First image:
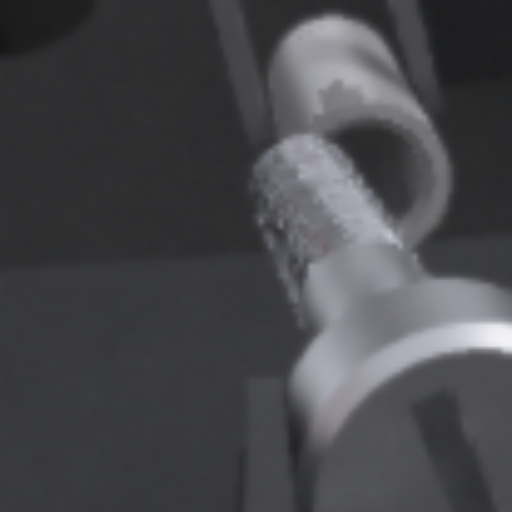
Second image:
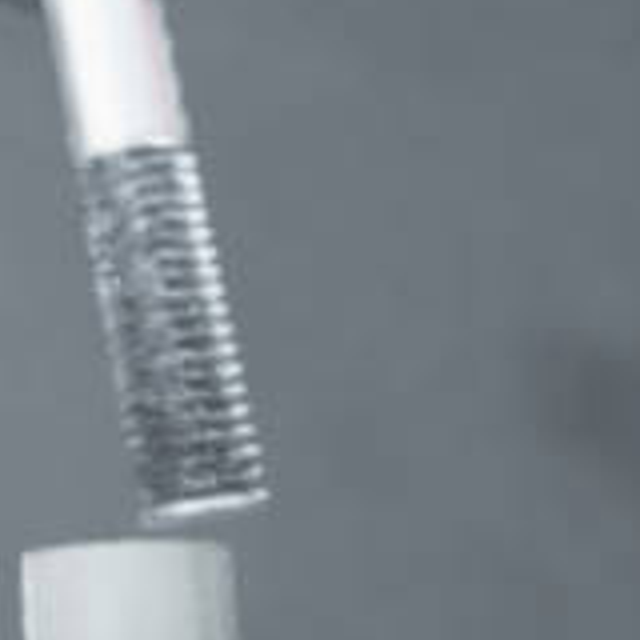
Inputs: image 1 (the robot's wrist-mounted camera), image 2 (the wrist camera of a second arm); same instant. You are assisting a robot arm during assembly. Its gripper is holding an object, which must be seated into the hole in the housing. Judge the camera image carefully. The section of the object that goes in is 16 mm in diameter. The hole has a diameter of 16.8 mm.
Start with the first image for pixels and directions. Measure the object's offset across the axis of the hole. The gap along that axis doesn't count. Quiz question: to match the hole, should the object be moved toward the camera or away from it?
Away from it
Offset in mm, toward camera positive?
3.3 mm
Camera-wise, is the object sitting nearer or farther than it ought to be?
nearer
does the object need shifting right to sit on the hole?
yes
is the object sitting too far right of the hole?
no
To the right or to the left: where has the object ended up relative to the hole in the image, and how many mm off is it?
To the left, 9.6 mm
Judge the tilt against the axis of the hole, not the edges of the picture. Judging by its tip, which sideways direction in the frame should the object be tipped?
Right
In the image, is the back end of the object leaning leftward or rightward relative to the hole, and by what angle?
Rightward, 5.7°
